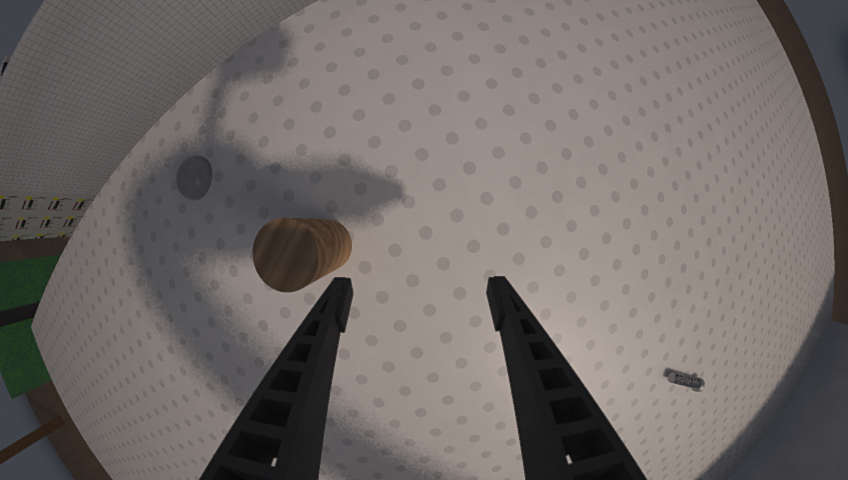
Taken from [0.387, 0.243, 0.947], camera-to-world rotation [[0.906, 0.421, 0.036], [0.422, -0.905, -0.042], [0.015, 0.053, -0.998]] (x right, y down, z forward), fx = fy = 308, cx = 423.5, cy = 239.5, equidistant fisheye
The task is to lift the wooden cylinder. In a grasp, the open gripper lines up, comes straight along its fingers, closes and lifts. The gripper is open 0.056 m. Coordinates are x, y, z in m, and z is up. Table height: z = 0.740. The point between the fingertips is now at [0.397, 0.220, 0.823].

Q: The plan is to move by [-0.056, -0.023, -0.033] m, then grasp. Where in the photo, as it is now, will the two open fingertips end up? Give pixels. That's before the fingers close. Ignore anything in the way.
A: [262, 265] and [356, 266]

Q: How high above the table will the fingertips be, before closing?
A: 0.050 m

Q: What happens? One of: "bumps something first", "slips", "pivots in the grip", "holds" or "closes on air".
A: holds

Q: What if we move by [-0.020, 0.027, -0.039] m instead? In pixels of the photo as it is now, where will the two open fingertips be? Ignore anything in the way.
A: [354, 210] and [458, 209]

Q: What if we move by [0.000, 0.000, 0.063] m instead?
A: [295, 339] and [544, 337]
